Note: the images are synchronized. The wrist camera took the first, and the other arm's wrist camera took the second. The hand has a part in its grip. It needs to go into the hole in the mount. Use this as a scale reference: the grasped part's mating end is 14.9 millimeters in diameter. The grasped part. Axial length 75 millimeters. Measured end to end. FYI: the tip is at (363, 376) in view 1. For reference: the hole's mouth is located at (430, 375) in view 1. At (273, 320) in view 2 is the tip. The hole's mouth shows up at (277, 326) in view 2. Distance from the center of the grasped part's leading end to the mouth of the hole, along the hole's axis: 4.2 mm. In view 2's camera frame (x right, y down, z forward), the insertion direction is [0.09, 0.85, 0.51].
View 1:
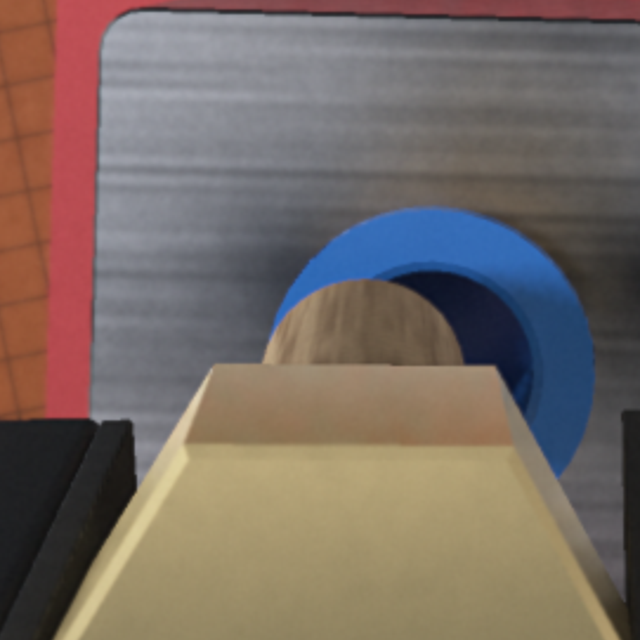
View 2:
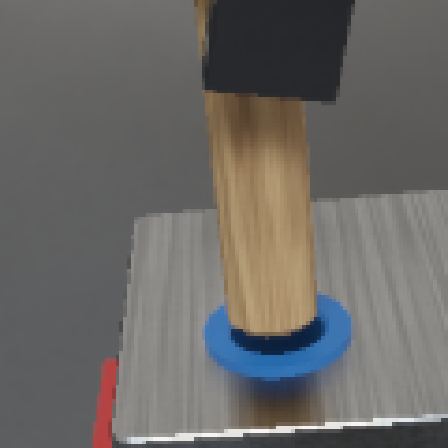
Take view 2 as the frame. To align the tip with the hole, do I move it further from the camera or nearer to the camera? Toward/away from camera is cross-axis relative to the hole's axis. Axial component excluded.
Further
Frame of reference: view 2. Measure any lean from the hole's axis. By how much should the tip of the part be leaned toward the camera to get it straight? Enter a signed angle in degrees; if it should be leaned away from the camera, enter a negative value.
-5°
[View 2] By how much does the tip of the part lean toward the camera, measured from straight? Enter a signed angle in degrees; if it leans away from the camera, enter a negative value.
5°
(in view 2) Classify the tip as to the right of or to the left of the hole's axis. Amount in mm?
0.6 mm left
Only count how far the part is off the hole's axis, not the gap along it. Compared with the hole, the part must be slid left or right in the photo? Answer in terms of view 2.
Right
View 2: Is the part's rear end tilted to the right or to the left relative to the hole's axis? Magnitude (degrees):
0°
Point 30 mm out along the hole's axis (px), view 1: (398, 472)
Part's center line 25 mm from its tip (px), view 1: (358, 455)
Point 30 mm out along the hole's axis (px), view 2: (264, 163)
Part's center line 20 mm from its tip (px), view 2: (263, 206)
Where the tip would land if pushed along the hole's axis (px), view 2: (274, 341)
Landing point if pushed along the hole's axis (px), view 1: (368, 365)
